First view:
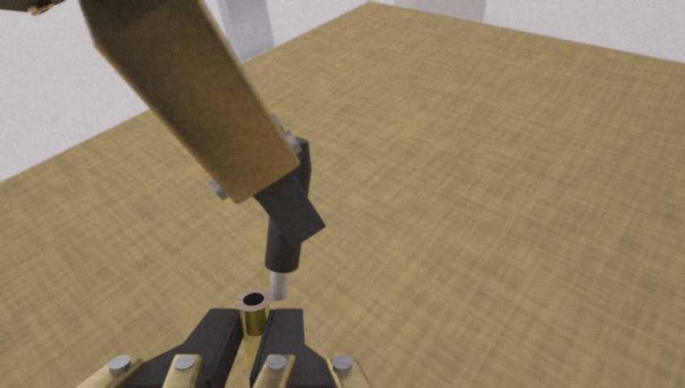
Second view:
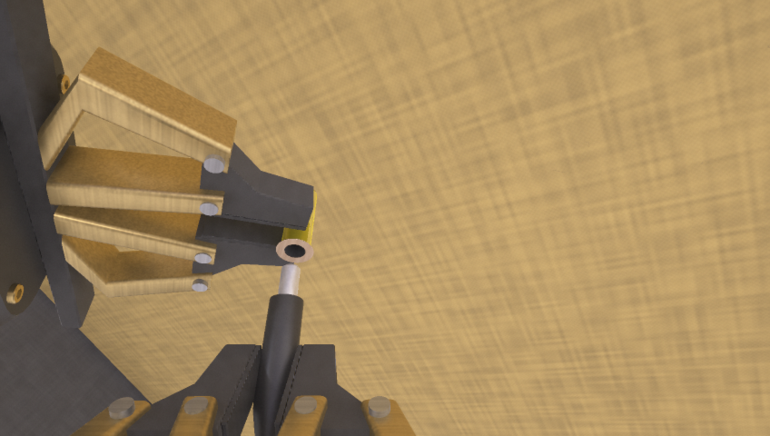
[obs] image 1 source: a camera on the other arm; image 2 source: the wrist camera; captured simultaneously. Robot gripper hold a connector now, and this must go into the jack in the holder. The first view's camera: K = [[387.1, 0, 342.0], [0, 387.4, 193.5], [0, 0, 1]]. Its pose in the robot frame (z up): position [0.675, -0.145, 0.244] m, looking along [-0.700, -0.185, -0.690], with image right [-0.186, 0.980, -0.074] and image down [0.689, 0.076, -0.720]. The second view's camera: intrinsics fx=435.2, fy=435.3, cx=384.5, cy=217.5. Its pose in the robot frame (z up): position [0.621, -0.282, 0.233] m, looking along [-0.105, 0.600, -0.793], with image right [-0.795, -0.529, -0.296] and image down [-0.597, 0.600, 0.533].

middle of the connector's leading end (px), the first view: [277, 297]
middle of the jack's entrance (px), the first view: [253, 299]
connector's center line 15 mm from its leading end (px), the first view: [283, 251]
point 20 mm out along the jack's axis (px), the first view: [247, 237]
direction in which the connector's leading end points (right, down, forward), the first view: [-0.15, 0.93, 0.33]
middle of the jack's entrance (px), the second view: [294, 251]
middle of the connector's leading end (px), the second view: [291, 266]
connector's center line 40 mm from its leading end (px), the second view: [272, 411]
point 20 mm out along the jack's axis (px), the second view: [285, 311]
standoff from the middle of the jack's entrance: 0 mm
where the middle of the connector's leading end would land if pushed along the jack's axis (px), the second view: [291, 265]
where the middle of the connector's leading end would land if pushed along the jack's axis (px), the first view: [277, 298]

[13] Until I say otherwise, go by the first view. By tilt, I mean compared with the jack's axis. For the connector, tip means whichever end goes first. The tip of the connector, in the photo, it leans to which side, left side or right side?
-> left

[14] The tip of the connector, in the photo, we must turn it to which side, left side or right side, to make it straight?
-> right

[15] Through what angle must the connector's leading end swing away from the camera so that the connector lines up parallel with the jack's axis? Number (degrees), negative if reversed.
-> 0

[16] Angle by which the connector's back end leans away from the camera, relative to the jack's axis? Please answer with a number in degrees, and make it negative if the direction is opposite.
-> 0

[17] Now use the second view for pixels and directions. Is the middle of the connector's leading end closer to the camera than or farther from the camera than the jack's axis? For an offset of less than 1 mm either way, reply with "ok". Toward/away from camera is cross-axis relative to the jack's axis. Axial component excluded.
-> farther

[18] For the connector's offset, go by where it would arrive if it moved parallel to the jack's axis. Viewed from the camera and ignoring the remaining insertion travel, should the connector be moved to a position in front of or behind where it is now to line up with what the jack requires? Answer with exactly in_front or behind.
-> in_front

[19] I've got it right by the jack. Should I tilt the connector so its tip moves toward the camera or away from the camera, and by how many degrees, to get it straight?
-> Tip away from the camera, 9°
